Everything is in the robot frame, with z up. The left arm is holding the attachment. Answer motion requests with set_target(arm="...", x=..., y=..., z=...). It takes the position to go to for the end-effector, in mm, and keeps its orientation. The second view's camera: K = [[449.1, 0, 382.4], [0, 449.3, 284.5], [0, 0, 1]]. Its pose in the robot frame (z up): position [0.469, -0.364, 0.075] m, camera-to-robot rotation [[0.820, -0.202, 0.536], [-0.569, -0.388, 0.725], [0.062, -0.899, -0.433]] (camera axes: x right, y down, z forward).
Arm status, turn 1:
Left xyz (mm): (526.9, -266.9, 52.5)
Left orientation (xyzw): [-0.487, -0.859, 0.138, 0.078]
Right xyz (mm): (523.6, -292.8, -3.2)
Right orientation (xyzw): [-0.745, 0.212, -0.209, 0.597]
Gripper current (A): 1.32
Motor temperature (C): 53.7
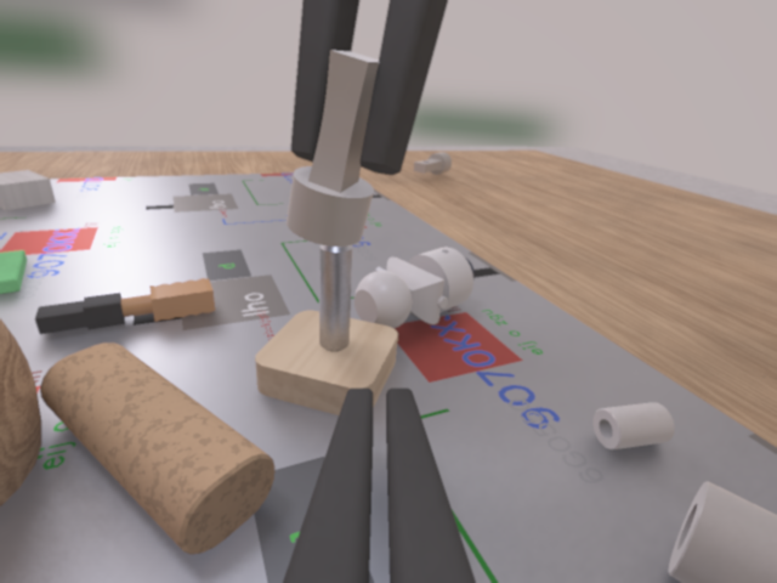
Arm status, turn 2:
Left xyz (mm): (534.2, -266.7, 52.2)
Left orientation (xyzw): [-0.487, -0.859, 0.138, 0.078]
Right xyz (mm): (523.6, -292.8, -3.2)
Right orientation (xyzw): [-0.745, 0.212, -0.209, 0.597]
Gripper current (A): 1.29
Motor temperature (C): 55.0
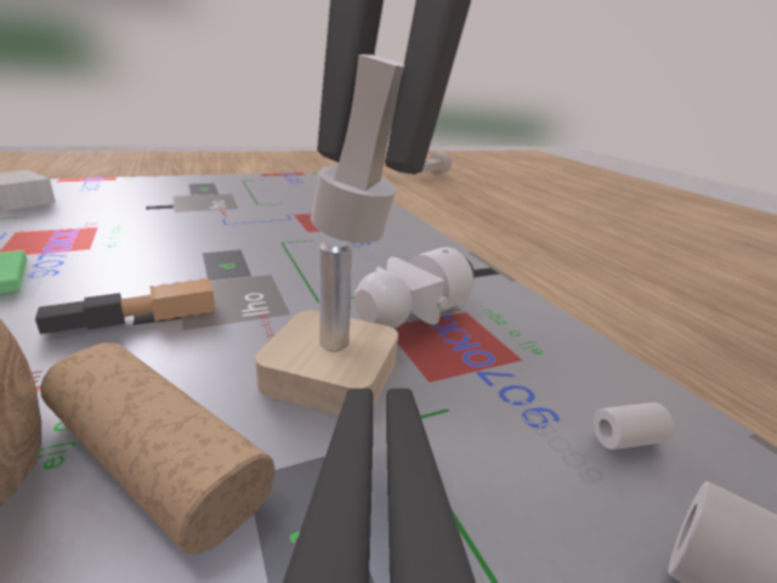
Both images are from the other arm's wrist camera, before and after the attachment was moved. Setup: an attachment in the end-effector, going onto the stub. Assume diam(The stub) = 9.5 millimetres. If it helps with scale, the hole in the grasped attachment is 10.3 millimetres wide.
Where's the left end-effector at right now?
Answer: (534.2, -266.7, 52.2)
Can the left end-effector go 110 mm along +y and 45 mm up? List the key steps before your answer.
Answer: Now at (534.2, -266.7, 52.2)
Move by (0.0, 110.0, 45.0)
x: 534.2 + 0.0 = 534.2
y: -266.7 + 110.0 = -156.7
z: 52.2 + 45.0 = 97.2
=> set_target(arm="left", x=534.2, y=-156.7, z=97.2)
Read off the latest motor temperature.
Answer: 55.0 C
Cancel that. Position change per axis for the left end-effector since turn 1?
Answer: (7.3, 0.2, -0.3)
